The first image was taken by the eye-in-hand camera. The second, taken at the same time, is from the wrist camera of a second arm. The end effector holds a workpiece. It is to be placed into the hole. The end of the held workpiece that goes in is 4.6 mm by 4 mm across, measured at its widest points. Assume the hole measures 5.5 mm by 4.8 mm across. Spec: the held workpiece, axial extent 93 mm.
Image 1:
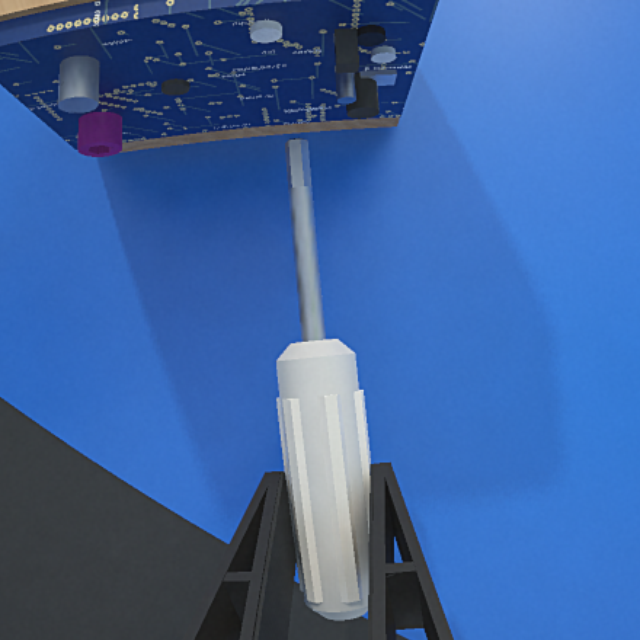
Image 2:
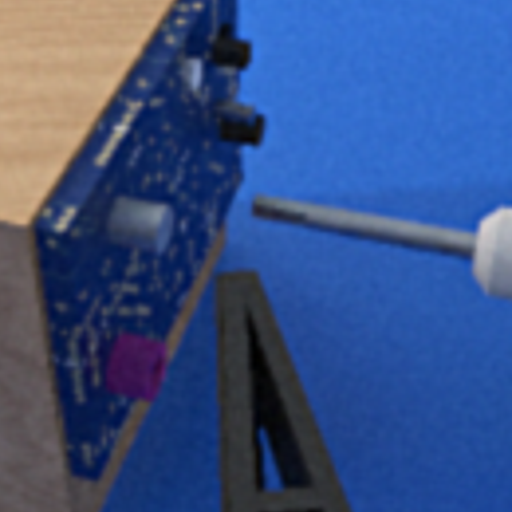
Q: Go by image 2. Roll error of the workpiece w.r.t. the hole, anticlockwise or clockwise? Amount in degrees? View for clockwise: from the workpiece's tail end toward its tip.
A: Anticlockwise, 8°

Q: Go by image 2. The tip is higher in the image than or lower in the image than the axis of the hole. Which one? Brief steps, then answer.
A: Tip at (253, 205), hole at (157, 372)
Gap along the axis ≈ 3.2 mm
Pushed straight in, it lands at (236, 202)
Its miss has a component of 182.5 px toward the top of the picture
Scale that way ≈ 6.07 px/mm
Offset = 182.5 / 6.07 = 30.1 mm
Final answer: Higher

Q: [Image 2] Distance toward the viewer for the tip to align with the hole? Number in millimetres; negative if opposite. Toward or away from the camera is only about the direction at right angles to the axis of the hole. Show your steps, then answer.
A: Image 2: tip at (253, 205), hole at (157, 372)
Image 1: tip at (296, 141), hole at (100, 149)
Let g be the gap along the axis, d the offset away from image 2's camera, and s the offset downward in image 2
s ≈ -30.1 mm
In image 2 it looks 9.9 mm out along the axis: 0.96 g + 0.27 d + 0.02 s = 9.9
In image 1 it looks 38.0 mm across the axis (right is positive): 0.88 d - 0.47 s = 38.0
Solving: g = 3.3 mm, d = 27.1 mm
Final answer: 27.1

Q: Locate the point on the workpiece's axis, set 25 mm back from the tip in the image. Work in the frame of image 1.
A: (306, 265)

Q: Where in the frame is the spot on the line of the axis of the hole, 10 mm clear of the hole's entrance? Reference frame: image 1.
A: (100, 196)

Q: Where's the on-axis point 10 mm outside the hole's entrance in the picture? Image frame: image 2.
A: (217, 387)

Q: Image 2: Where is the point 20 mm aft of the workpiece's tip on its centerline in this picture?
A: (364, 226)

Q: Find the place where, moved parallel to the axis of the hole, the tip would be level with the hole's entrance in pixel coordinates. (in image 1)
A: (295, 126)
